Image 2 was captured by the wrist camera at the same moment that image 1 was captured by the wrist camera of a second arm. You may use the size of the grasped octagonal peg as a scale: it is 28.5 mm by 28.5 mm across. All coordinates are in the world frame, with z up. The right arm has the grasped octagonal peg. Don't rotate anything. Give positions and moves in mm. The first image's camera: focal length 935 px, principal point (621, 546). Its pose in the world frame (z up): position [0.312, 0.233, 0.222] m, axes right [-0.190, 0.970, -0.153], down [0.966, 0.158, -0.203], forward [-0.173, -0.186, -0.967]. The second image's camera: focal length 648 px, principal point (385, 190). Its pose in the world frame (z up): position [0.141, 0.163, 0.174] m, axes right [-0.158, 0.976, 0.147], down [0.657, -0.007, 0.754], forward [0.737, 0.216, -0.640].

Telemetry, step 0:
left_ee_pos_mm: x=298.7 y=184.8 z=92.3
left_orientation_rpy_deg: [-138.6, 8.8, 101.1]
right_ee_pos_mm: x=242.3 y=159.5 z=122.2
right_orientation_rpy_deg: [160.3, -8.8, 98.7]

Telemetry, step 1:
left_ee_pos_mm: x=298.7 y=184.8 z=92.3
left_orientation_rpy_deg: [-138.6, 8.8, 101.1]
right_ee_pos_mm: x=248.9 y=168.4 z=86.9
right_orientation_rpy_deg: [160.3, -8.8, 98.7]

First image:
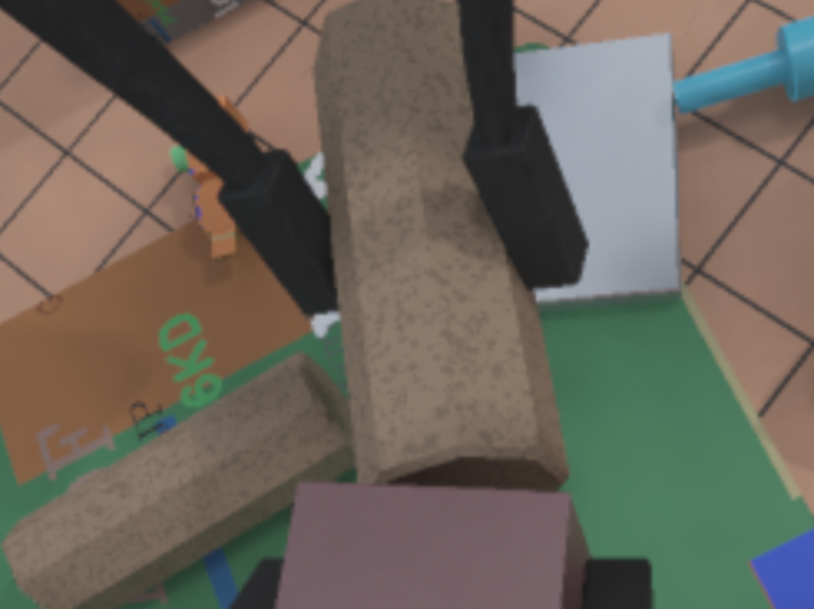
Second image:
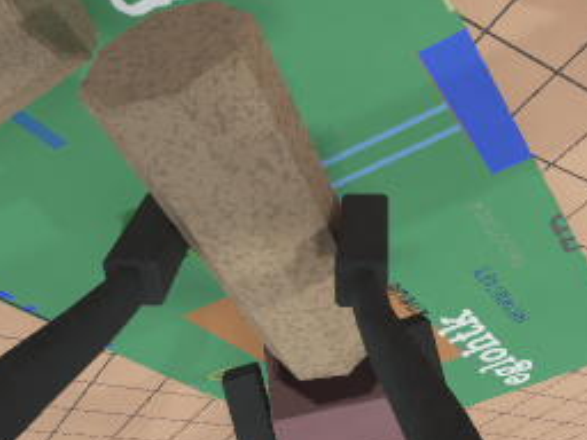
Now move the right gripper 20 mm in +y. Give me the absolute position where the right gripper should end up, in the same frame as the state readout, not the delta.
x=248.9 y=188.4 z=86.9

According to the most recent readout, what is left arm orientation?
[-138.6, 8.8, 101.1]
